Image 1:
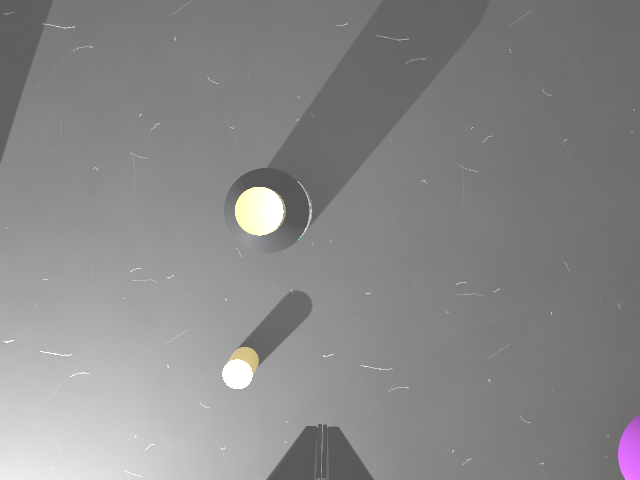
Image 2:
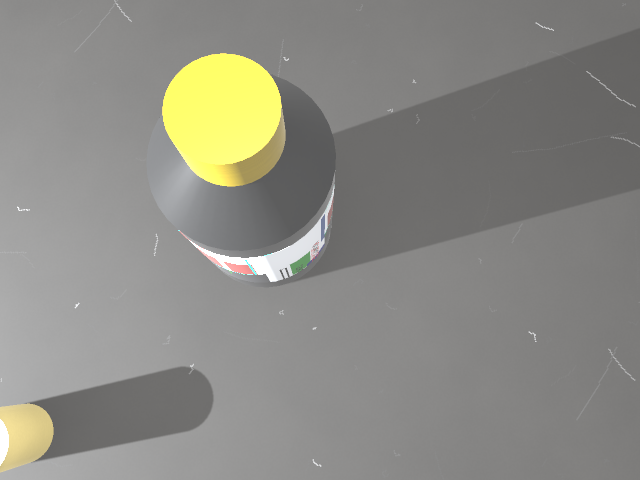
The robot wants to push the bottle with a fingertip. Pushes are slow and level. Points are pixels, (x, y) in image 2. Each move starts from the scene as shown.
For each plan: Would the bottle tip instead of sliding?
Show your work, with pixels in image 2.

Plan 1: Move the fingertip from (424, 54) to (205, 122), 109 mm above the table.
Center of mass: (253, 189)
The push is 109 mm up, and the edge of the base is 28 mm past the center of mass.
Tipping takes table friction over about 0.3, and most tables have more.
Answer: Yes.

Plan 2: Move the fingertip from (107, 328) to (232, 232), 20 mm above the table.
Center of mass: (253, 189)
The push is 20 mm up, and the edge of the base is 28 mm past the center of mass.
Tipping takes table friction over about 1.4, and most tables have less.
Answer: No.

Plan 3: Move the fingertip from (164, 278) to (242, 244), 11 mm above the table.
Center of mass: (253, 189)
The push is 11 mm up, and the edge of the base is 28 mm past the center of mass.
Tipping takes table friction over about 2.5, and most tables have less.
Answer: No.
